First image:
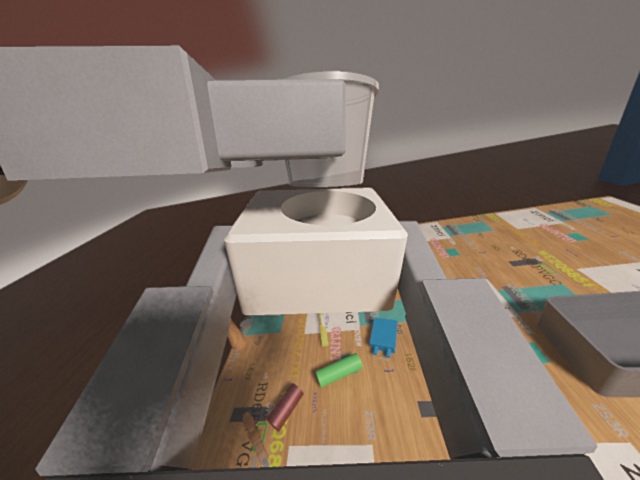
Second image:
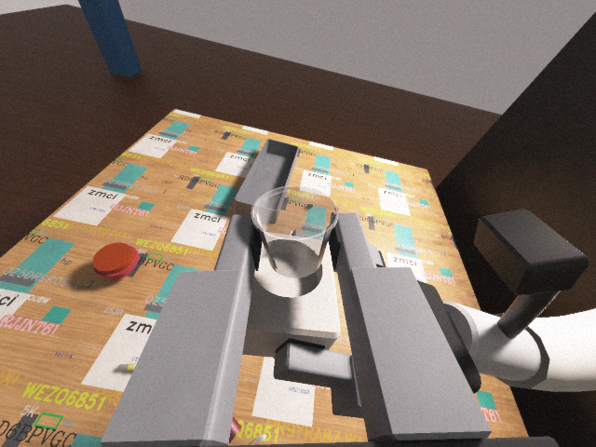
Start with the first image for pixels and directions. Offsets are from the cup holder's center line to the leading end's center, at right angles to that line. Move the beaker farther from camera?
Yes
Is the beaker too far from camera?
No
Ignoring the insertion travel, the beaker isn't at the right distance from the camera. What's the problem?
It's too close to the camera.
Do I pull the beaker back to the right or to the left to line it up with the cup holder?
right
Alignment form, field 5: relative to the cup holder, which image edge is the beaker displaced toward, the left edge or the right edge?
Left edge
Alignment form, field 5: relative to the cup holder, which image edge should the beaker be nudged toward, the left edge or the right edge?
Right edge
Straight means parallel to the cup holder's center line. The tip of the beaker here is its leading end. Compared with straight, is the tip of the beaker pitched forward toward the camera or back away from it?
The tip is pitched forward toward the camera.
